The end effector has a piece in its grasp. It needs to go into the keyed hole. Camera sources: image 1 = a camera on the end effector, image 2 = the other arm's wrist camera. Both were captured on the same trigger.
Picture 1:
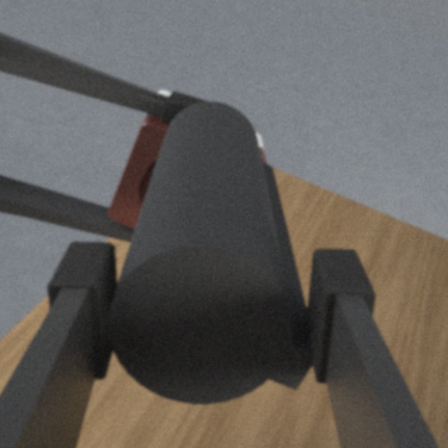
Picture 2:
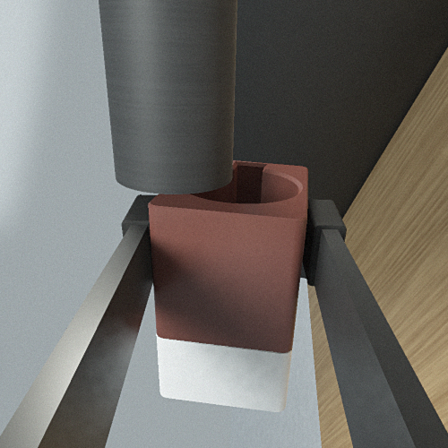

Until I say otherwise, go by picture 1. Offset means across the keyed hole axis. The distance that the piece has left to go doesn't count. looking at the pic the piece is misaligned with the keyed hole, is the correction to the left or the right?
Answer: to the left

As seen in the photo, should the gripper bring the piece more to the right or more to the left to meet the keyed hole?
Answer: It should bring it more to the left.

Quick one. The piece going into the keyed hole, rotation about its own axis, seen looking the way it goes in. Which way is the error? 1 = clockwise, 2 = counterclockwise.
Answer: 1

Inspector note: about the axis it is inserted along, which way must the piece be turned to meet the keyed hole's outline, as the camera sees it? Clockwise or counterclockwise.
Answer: counterclockwise

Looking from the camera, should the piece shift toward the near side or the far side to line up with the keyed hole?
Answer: Far side
